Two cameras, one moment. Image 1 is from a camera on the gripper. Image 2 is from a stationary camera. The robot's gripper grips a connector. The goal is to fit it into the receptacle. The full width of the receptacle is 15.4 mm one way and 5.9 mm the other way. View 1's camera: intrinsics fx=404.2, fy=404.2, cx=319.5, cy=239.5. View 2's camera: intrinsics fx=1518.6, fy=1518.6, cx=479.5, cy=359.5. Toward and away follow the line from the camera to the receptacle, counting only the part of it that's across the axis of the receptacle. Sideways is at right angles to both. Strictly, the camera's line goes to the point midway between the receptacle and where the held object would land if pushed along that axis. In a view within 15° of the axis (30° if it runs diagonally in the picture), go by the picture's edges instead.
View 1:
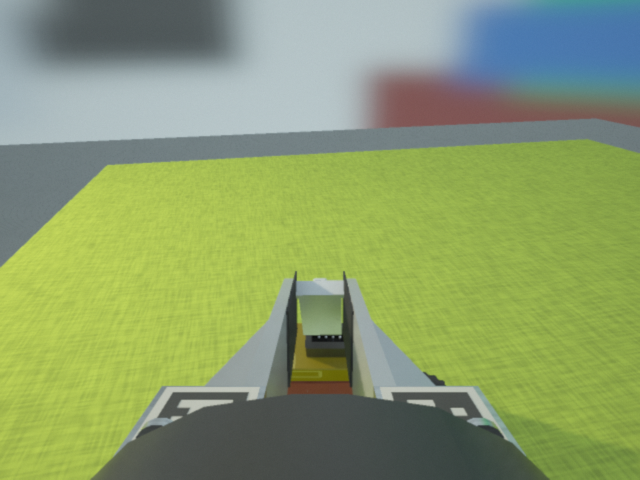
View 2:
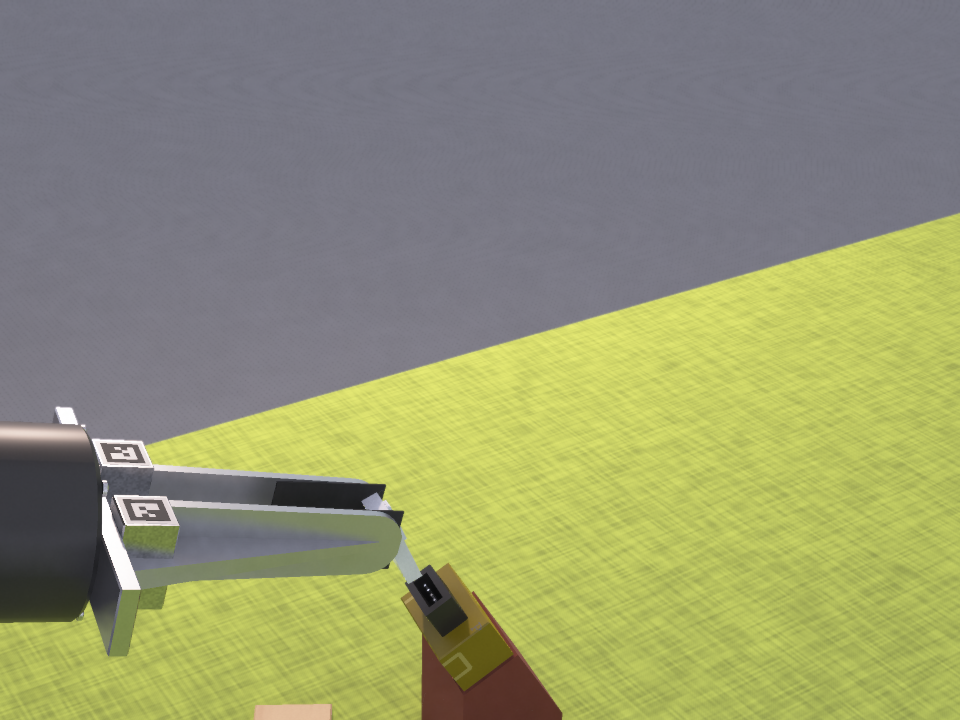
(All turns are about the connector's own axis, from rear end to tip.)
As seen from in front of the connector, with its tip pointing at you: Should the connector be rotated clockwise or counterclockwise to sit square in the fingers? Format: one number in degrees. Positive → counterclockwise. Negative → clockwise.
-0.2
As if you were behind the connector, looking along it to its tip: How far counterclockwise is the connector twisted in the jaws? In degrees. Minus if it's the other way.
-0.2
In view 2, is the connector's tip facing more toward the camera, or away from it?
away
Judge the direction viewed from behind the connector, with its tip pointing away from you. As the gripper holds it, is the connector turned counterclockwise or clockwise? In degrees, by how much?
0.2° clockwise
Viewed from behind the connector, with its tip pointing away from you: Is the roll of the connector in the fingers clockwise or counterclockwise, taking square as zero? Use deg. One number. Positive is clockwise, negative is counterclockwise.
0.2
